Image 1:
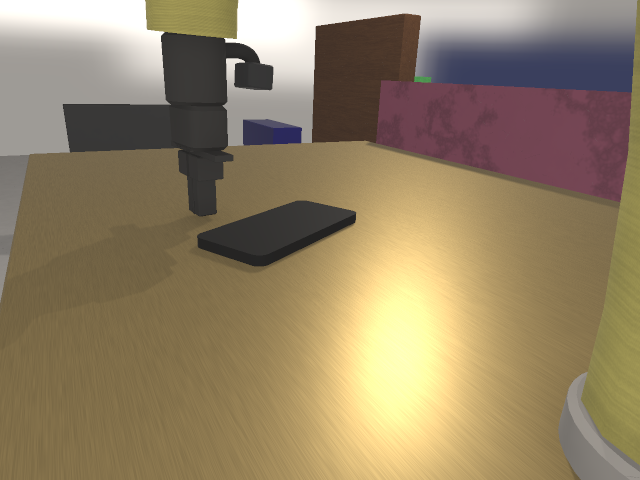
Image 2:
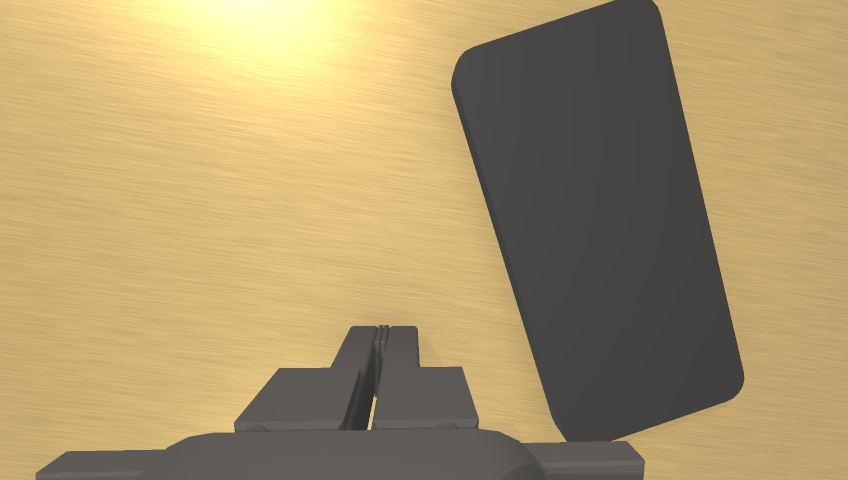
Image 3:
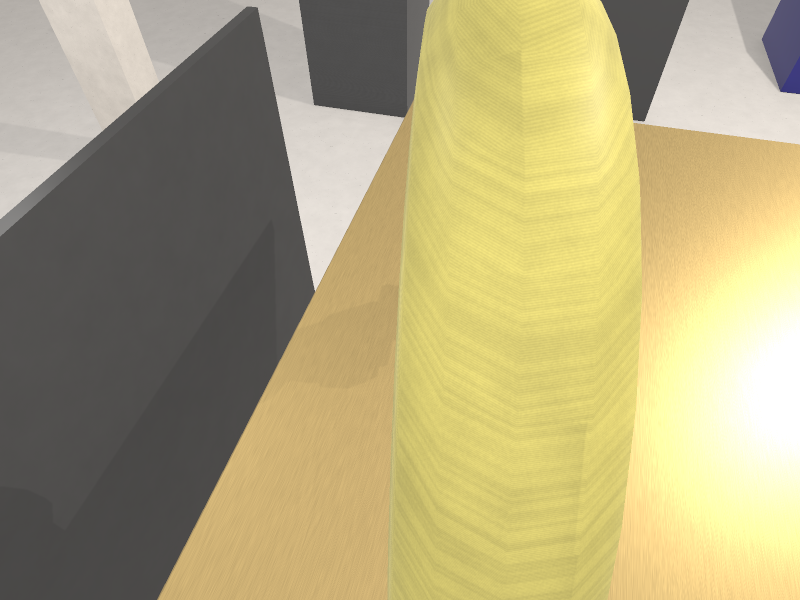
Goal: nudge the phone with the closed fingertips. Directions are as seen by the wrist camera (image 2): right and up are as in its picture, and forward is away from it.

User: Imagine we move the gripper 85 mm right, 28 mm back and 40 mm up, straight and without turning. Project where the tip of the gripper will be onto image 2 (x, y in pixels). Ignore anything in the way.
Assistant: (648, 250)

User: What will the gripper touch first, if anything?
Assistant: Nothing
